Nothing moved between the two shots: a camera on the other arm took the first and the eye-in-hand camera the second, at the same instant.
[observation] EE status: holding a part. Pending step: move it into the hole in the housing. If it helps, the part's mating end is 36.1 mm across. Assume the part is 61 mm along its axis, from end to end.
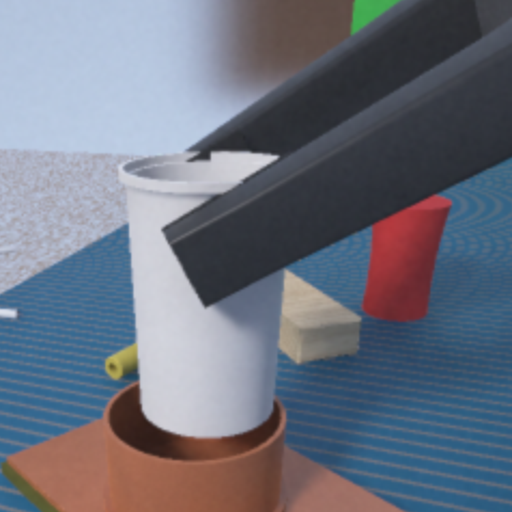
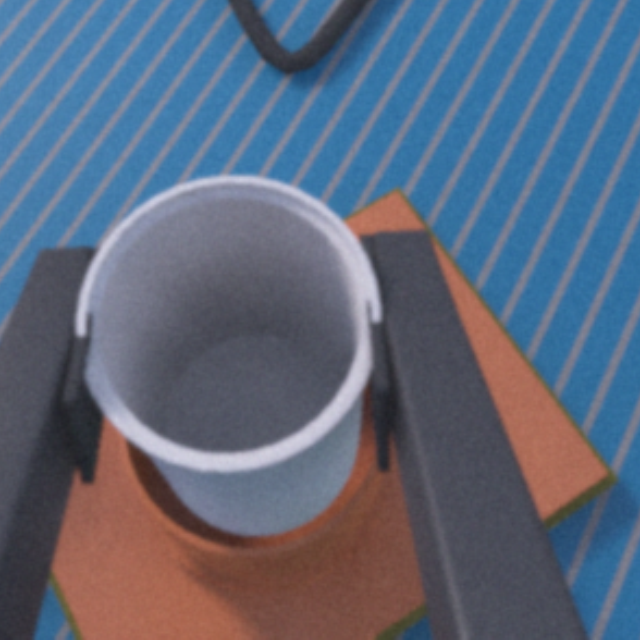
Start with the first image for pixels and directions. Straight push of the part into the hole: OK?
Yes. It's lined up and straight, so push it straight in.
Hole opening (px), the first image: [194, 411]
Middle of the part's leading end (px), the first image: [207, 402]
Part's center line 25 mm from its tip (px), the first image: [207, 316]
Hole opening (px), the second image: [251, 410]
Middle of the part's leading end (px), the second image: [258, 428]
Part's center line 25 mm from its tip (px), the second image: [247, 388]
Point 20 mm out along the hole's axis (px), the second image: [242, 378]
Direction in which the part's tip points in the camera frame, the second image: [0.07, 0.54, 0.84]
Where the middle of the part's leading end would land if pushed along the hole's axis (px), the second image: [259, 431]
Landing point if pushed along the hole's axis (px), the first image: [206, 408]

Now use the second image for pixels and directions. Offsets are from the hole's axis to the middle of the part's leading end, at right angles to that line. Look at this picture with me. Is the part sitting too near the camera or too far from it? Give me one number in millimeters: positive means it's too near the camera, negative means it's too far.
+4.0 mm

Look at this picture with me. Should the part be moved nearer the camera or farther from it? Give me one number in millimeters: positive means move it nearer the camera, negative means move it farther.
-4.0 mm
